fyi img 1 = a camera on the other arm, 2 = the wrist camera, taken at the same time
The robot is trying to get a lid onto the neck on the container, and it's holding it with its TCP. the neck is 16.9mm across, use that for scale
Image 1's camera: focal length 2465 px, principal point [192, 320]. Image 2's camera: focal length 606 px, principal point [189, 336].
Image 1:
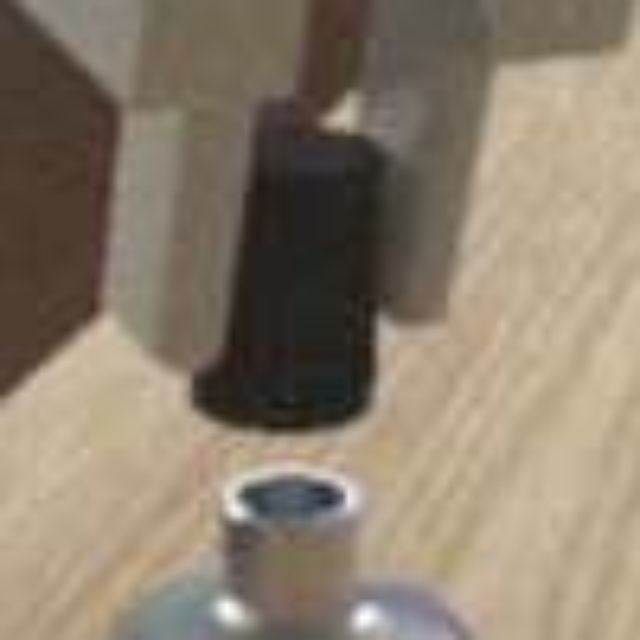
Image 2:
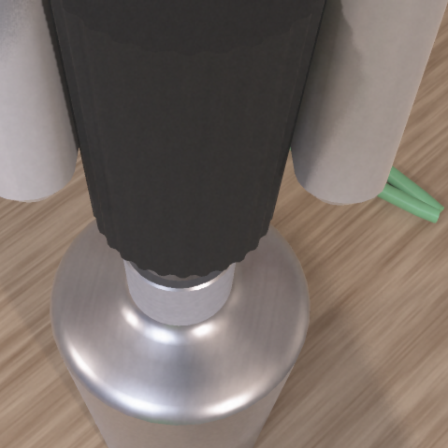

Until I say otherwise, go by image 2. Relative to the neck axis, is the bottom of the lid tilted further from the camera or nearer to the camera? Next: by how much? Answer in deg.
Nearer, 1°

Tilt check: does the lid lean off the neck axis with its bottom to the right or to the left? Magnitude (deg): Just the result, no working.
Left, 1°

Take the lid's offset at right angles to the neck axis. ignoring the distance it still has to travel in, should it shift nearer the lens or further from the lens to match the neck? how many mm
further from the lens, 1.8 mm
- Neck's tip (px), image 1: [291, 495]
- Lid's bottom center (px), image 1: [281, 398]
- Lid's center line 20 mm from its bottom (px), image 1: [284, 240]
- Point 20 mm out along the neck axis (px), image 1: [294, 339]
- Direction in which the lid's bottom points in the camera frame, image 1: [0.00, 0.94, 0.35]
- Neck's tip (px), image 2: [179, 237]
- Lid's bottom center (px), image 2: [183, 198]
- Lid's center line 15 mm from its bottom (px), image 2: [185, 107]
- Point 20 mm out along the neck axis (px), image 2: [179, 142]
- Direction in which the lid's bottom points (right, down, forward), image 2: [-0.02, 0.40, 0.91]
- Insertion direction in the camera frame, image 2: [-0.01, 0.38, 0.92]
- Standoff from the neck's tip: 12.0 mm
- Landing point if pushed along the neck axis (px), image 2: [183, 249]
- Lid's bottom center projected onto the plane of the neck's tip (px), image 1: [280, 491]
